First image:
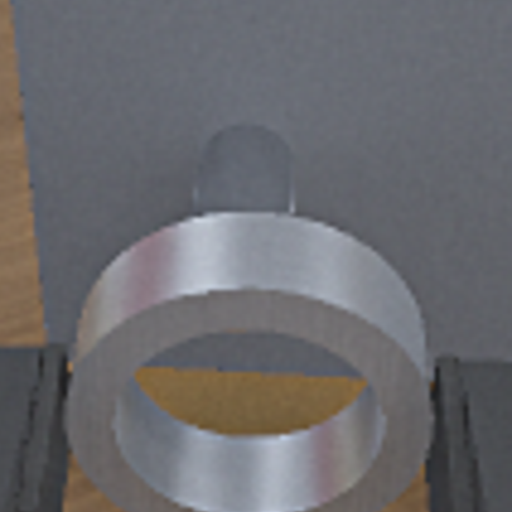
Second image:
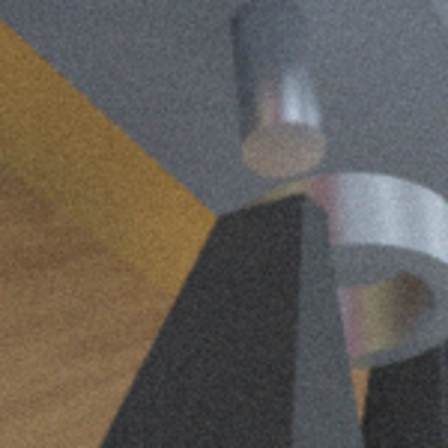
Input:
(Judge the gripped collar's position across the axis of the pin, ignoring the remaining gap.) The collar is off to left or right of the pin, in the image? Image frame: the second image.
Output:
Right

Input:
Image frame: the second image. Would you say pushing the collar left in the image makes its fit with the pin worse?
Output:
No

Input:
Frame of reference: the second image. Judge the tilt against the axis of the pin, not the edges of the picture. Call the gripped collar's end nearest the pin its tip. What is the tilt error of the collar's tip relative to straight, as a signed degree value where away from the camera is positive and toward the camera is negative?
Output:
-3.6°

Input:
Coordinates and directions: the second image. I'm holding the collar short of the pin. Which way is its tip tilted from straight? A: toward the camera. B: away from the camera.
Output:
A

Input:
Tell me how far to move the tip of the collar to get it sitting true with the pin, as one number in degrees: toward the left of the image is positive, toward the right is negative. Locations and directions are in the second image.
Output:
2.9°

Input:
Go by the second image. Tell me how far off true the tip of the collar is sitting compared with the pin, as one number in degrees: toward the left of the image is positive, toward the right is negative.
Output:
-2.9°
